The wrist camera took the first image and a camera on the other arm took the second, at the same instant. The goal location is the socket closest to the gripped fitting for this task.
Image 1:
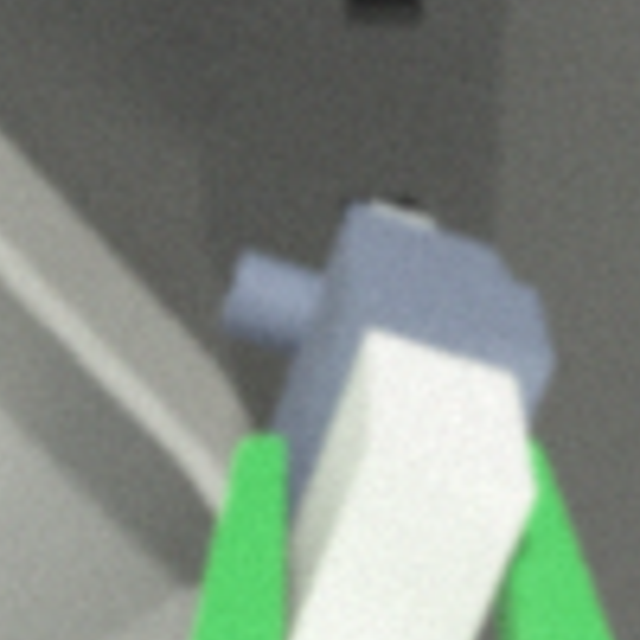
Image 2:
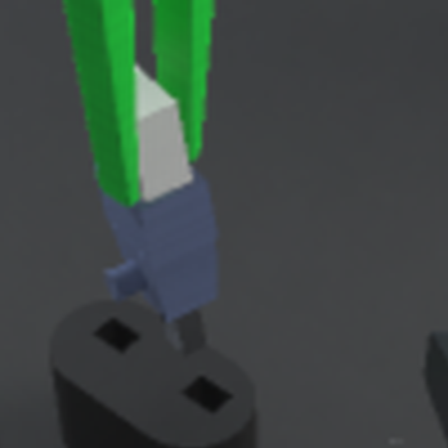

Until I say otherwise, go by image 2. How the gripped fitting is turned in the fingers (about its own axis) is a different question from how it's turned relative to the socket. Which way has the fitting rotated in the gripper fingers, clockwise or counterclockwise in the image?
Clockwise

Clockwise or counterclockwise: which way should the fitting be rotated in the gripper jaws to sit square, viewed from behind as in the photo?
Counterclockwise

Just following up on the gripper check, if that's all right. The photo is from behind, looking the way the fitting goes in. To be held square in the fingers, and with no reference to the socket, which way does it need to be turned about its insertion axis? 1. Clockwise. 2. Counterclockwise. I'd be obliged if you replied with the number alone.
2

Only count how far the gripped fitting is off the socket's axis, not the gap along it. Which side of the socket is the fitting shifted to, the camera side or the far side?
The far side, 3.3 mm.

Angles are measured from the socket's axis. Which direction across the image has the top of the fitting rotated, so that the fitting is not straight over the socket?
Left

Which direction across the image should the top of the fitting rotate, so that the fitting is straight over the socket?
Right

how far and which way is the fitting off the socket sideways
3.0 mm left

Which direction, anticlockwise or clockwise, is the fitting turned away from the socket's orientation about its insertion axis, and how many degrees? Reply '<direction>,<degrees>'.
clockwise,19

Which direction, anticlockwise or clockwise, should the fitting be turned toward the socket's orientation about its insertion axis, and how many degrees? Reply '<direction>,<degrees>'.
anticlockwise,19

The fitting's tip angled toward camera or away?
toward
